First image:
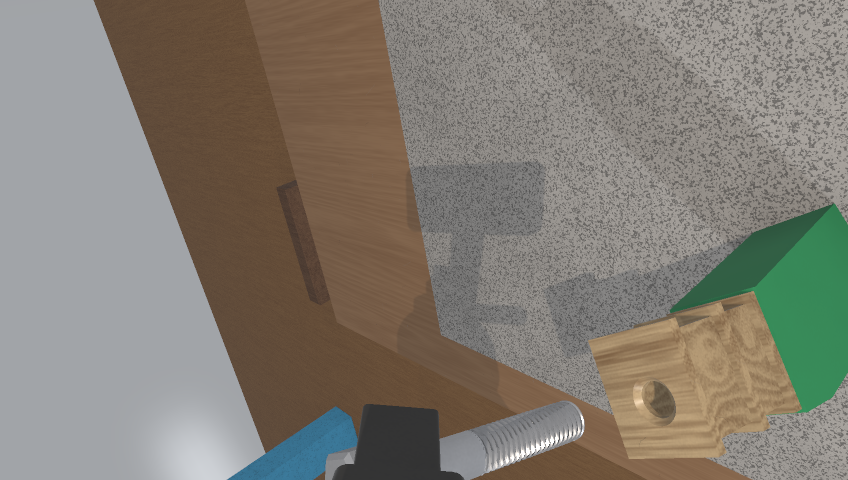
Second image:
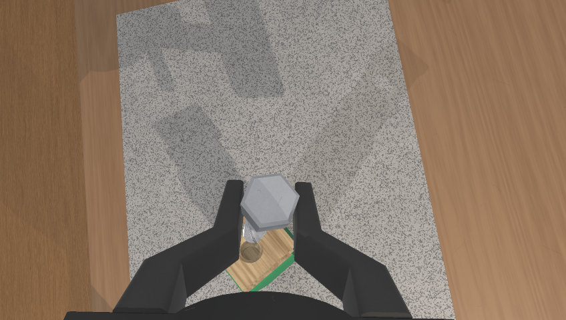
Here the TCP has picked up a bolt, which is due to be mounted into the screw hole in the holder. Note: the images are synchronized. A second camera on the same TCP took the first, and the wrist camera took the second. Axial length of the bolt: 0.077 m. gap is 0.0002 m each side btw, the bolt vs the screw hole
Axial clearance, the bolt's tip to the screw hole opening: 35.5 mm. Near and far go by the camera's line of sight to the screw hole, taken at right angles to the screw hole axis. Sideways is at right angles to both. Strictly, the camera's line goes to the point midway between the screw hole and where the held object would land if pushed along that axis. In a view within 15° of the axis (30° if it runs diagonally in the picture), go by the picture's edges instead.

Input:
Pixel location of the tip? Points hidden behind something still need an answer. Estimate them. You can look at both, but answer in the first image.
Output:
[569, 419]

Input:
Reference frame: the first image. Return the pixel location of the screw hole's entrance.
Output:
[653, 401]

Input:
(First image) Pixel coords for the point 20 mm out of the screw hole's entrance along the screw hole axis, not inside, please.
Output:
[613, 419]

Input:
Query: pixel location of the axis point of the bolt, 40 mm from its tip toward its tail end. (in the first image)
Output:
[468, 454]

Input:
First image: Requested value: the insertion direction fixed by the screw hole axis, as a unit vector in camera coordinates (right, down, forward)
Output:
[0.84, -0.14, 0.53]

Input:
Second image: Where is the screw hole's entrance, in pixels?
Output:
[249, 249]

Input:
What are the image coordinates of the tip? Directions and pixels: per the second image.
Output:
[252, 232]

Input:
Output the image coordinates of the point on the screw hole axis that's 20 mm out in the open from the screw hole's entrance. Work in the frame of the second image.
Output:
[248, 244]

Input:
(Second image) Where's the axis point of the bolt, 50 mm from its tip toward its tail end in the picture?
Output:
[262, 213]

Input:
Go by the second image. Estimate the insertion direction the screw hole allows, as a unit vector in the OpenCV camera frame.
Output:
[-0.05, 0.36, 0.93]

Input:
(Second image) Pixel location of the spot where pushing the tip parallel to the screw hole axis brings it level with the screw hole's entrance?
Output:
[254, 242]

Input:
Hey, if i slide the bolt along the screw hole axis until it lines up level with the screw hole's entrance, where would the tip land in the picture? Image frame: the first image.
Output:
[645, 387]

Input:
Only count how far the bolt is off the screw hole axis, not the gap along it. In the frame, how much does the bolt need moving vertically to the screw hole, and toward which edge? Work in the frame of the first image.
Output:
4.8 mm, toward the bottom edge

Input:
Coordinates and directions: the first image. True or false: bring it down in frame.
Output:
True

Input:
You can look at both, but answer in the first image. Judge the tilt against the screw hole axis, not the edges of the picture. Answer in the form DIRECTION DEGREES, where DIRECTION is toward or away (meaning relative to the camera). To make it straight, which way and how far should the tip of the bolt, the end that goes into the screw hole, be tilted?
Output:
toward 6.2

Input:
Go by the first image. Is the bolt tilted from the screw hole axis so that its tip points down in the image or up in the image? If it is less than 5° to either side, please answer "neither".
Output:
neither

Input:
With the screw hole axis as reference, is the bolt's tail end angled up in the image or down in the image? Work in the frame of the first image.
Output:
up
